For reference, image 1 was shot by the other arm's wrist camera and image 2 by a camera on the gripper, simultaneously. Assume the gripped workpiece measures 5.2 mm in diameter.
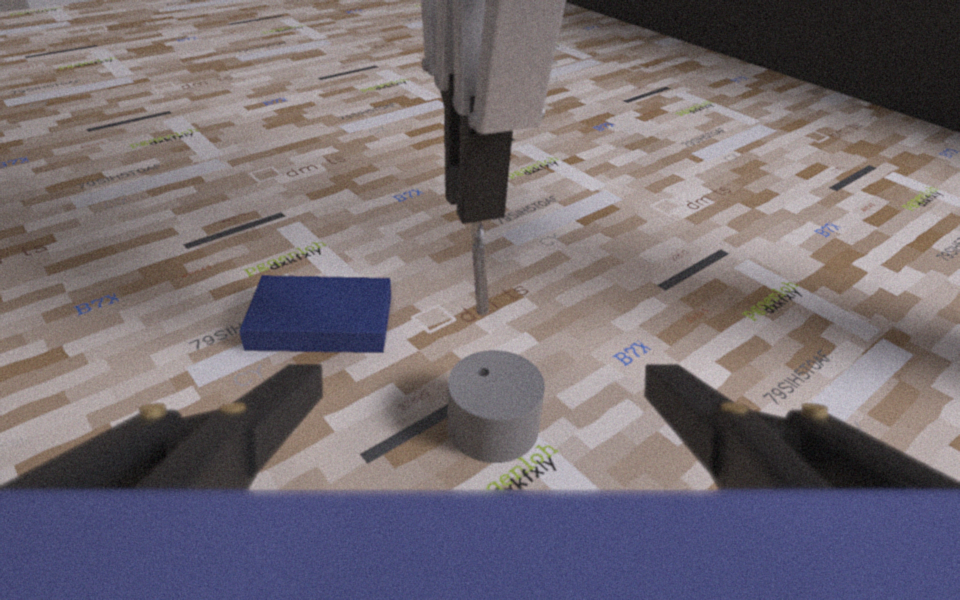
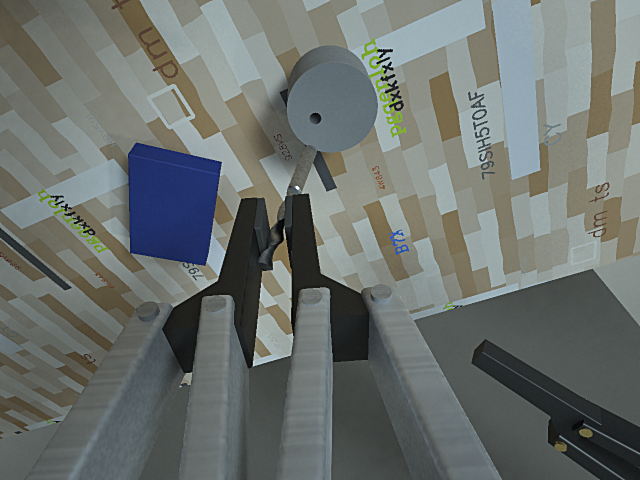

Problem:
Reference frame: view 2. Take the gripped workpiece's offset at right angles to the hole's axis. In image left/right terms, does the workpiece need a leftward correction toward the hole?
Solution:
No
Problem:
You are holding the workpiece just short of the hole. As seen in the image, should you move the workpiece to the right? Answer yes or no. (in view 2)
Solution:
Yes
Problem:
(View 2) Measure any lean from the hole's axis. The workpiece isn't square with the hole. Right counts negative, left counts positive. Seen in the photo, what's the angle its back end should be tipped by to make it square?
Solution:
-13°
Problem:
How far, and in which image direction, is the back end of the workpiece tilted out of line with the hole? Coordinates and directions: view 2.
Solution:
13° to the left
